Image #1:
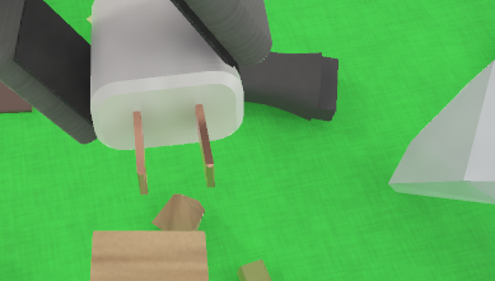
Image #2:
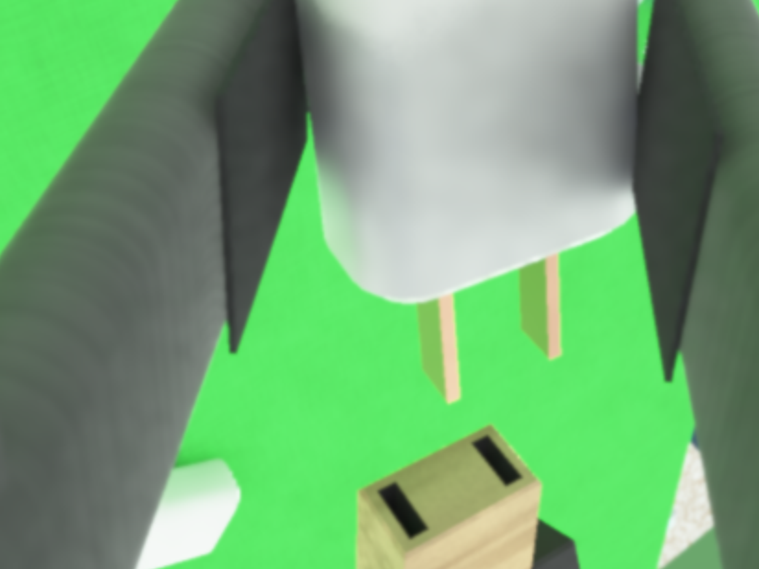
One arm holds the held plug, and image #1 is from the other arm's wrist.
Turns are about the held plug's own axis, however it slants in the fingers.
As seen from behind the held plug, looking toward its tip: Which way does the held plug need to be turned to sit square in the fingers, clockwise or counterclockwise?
clockwise

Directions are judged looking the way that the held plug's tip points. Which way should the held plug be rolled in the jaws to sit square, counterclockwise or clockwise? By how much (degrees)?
30° clockwise

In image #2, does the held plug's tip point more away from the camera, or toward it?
away

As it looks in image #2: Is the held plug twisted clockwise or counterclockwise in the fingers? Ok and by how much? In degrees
30° counterclockwise
